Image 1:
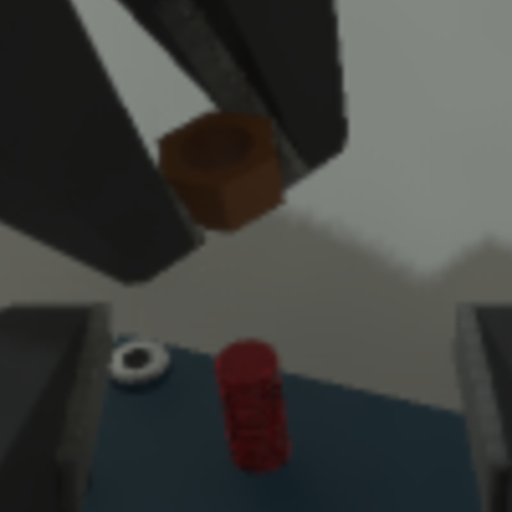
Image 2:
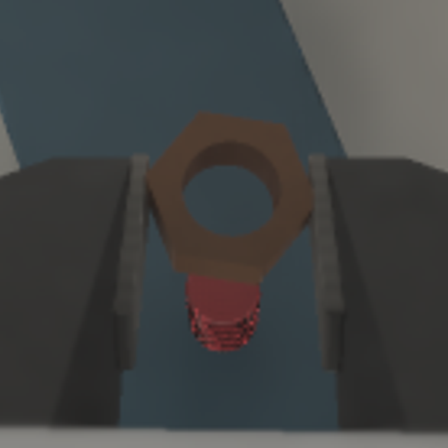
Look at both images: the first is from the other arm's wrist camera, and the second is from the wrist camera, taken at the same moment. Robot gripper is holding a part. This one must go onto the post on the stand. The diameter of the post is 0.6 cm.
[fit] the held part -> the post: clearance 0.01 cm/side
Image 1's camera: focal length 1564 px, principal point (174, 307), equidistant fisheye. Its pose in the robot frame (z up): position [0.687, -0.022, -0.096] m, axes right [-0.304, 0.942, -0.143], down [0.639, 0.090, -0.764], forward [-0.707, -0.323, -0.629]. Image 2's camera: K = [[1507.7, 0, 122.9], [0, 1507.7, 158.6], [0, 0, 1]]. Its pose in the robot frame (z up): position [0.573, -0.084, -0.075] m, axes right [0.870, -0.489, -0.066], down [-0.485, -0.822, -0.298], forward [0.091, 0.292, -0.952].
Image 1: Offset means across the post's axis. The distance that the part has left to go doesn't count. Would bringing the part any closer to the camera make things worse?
Yes
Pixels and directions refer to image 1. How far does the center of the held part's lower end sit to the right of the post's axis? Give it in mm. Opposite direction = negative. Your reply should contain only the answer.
0.4
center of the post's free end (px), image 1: (246, 358)
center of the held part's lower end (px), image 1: (226, 195)
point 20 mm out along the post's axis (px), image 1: (219, 181)
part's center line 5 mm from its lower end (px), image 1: (216, 148)
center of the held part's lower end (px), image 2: (226, 209)
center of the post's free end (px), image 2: (223, 288)
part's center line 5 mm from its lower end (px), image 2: (231, 188)
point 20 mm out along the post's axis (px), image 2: (222, 222)
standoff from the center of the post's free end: 19.2 mm
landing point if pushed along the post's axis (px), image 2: (226, 274)
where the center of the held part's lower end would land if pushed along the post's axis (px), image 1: (251, 365)
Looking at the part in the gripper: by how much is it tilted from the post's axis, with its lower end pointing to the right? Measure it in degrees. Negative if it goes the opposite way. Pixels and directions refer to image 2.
-3
